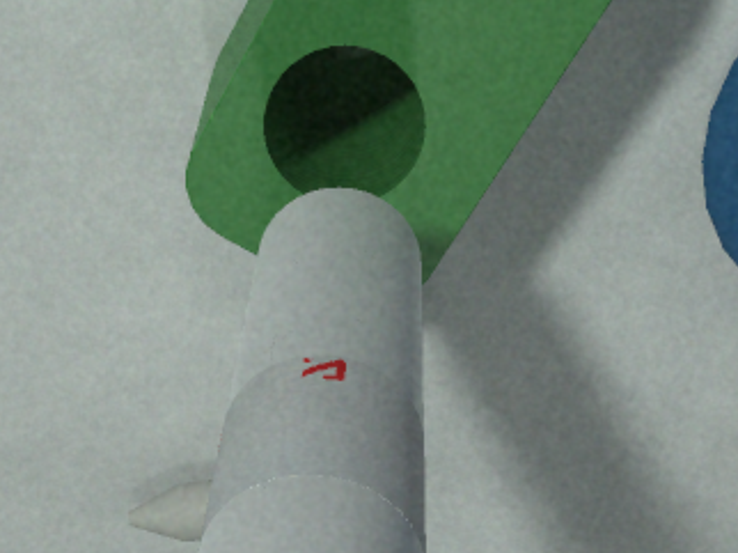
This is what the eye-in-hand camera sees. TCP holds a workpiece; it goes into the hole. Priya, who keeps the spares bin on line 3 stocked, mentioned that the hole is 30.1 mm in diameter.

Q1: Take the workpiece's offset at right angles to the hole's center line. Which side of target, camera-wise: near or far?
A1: Far.

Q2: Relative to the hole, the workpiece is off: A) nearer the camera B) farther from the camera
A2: B

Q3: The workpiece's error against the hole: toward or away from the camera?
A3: Away

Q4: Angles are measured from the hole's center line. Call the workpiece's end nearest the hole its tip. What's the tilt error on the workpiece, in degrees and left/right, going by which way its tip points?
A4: 2° right

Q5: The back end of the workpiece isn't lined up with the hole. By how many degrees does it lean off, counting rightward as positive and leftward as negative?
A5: -2°
